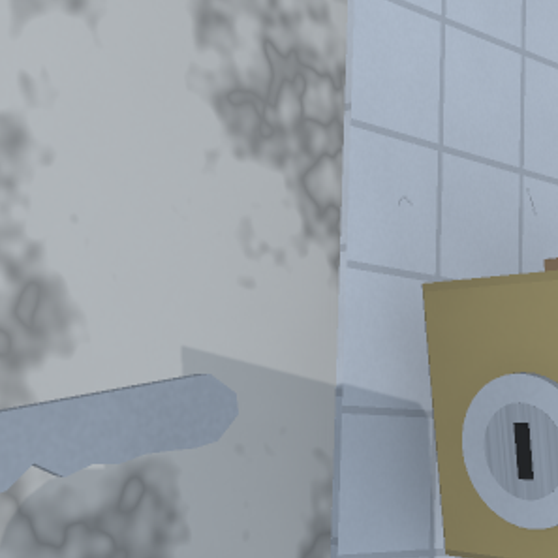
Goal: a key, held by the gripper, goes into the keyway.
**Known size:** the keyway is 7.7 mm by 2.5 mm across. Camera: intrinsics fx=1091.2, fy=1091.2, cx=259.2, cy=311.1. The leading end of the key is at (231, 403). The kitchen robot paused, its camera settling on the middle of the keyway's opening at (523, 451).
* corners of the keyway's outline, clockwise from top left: (513, 422), (529, 423), (534, 480), (518, 479)
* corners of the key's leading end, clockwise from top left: (224, 393), (236, 393), (238, 414), (226, 413)
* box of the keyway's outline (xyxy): [513, 422, 534, 480]
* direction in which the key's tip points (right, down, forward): [0.78, -0.11, 0.62]
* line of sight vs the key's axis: 54°
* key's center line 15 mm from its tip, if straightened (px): (109, 422)
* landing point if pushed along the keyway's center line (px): (520, 358)
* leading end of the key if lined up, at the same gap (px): (236, 522)
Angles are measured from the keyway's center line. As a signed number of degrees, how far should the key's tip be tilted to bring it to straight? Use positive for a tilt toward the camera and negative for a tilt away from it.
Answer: -3°
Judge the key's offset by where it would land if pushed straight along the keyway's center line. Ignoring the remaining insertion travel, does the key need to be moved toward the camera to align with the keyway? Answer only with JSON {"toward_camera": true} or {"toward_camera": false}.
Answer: {"toward_camera": false}
